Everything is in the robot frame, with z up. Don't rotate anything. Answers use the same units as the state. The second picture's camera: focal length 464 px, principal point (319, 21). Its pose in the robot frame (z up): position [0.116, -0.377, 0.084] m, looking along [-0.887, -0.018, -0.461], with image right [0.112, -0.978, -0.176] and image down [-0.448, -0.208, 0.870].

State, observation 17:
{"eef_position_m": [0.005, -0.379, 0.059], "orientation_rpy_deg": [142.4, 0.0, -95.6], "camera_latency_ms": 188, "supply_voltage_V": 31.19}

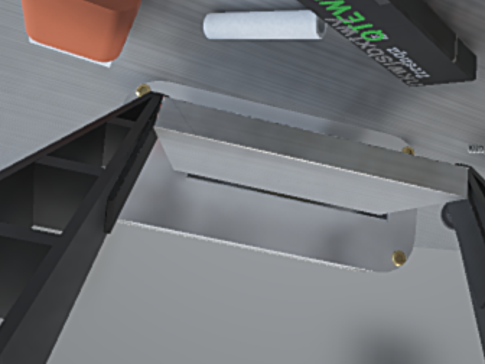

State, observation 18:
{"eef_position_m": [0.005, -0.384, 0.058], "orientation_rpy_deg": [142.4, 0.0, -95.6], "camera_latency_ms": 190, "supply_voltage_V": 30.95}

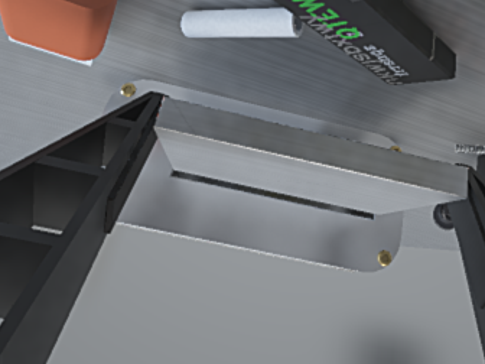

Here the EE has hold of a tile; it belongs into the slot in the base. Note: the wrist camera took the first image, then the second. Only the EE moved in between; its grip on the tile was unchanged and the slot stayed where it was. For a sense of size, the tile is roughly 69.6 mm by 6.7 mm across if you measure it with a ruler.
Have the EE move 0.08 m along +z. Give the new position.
[0.005, -0.384, 0.138]
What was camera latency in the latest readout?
190 ms
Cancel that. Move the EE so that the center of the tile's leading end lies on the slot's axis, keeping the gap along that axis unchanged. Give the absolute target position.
[0.005, -0.384, 0.058]
